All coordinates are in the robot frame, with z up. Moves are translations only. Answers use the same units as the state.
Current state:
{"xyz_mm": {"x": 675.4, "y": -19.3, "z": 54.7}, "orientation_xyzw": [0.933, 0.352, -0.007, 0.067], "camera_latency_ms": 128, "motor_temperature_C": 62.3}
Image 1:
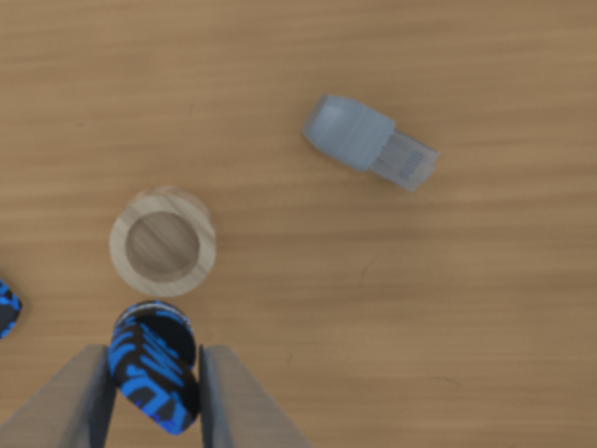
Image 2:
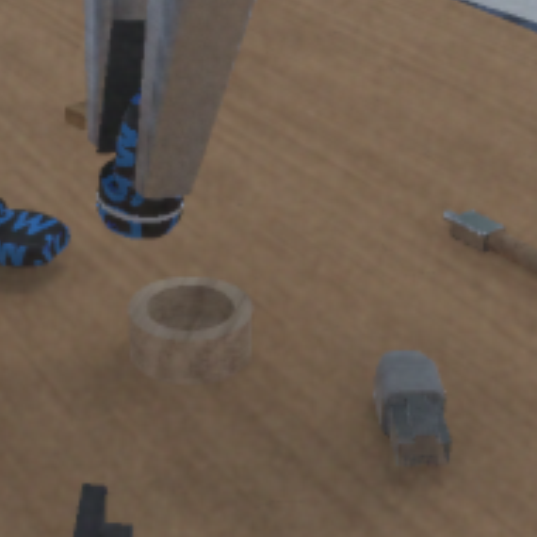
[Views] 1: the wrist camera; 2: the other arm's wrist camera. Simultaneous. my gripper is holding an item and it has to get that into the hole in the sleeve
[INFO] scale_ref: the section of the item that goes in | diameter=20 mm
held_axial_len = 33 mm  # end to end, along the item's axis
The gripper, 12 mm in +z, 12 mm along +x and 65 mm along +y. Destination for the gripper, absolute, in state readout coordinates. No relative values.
{"x": 687.4, "y": 45.7, "z": 66.7}
